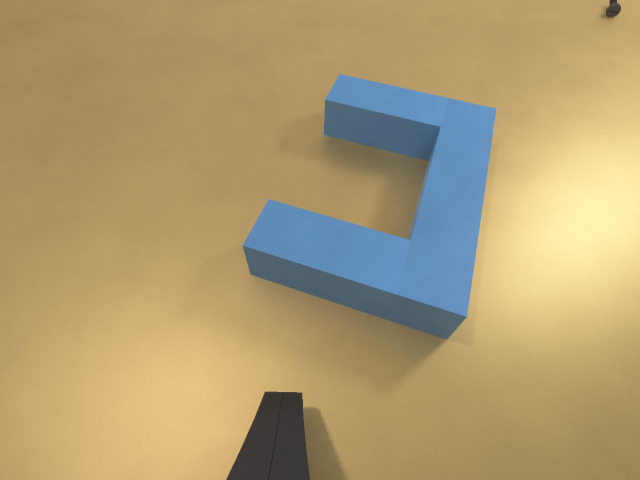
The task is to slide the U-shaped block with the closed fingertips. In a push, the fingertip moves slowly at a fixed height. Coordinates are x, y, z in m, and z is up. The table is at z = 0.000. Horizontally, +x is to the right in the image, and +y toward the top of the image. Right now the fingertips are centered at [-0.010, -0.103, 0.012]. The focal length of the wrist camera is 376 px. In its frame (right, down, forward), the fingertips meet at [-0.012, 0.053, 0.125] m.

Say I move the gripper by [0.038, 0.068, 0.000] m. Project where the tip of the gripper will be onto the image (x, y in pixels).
[378, 233]

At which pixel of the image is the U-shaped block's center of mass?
[402, 189]

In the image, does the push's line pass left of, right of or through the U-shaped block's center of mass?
Through it

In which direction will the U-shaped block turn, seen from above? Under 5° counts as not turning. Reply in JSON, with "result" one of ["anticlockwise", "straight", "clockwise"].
{"result": "straight"}

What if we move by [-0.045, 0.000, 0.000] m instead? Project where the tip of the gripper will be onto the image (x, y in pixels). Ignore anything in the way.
[148, 398]
